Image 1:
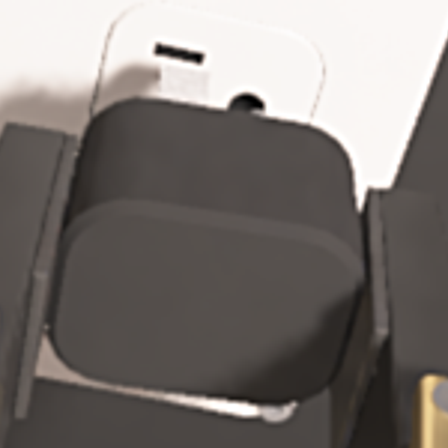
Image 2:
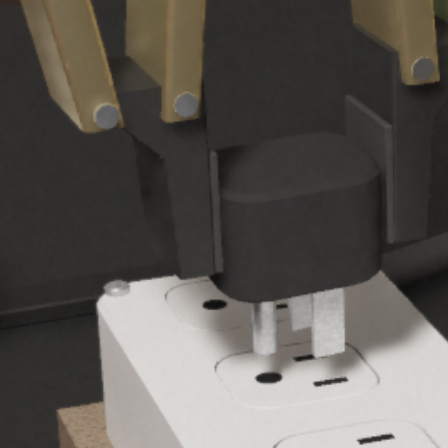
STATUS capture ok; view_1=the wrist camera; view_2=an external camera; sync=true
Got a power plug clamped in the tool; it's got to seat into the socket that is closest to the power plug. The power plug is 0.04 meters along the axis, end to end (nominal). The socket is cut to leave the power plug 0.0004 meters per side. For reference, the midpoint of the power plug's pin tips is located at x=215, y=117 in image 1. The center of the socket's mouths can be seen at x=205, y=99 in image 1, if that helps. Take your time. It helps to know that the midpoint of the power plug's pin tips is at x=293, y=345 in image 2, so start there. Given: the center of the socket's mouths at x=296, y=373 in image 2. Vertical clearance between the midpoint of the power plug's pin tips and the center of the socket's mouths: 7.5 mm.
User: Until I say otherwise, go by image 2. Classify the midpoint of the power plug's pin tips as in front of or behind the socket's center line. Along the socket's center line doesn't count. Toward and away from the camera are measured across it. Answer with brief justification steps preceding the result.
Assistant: Image 2: leading end at x=293, y=345, socket at x=296, y=373
Image 1: leading end at x=215, y=117, socket at x=205, y=99
Let g be the gap along the axis, d the offset away from image 2's camera, and s the offset to the right in image 2
s ≈ -0.4 mm
In image 2 it looks 5.6 mm out along the axis: 0.9 g + 0.43 d = 5.6
In image 1 it looks 2.3 mm out along the axis: 0.57 g + 0.75 d - 0.34 s = 2.3
Solving: g = 7.6 mm, d = -2.9 mm
Answer: in front
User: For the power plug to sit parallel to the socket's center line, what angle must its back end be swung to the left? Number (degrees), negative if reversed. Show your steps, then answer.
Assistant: Leading end at x=293, y=345
30 mm back along its center line: x=288, y=209
If it were straight, that would be at x=287, y=205
The difference has a component of 0.5 px to the right
At about 5.14 px/mm, that's 0.5 / 5.14 = 0.1 mm
Its back end leans asin(0.1 / 30) = 0° that way
Answer: 0
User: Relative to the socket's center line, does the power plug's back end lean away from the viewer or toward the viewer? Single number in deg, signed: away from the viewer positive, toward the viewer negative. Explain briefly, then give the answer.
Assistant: If it were straight, the power plug would be seen about 65° from end-on
It's seen about 62° from end-on
Its back end leans 65 - 62 = 3° toward the viewer, so its leading end points away from the viewer
Answer: -3
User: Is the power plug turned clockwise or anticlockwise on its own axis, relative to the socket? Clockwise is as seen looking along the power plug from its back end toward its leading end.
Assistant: anticlockwise
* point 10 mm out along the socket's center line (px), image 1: x=200, y=141
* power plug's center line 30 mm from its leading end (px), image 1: x=207, y=258
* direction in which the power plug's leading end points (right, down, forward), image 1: [-0.02, -0.49, 0.87]
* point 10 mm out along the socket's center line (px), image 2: x=294, y=328
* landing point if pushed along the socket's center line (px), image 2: x=294, y=379
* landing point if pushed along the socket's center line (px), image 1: x=218, y=85
